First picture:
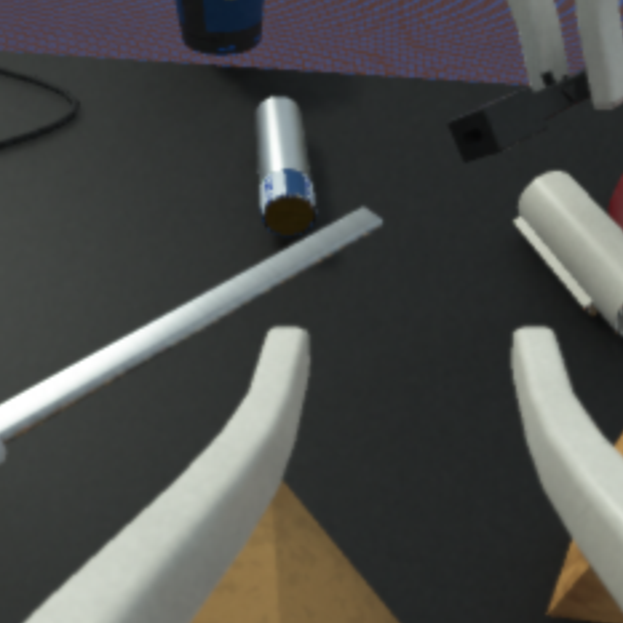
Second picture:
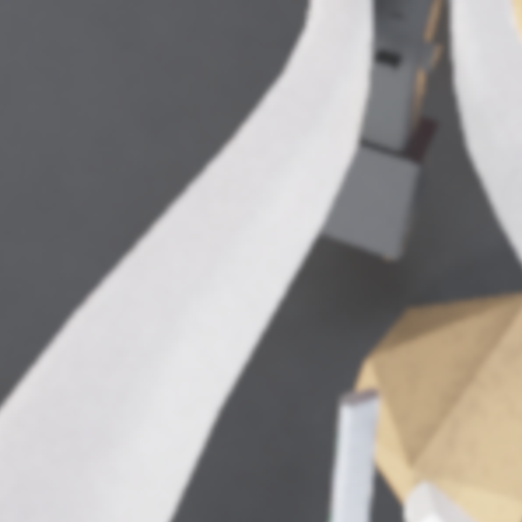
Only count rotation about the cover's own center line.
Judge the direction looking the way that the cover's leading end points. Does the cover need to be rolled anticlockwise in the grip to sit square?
Yes
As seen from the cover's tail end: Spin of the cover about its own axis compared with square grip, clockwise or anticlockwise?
Clockwise
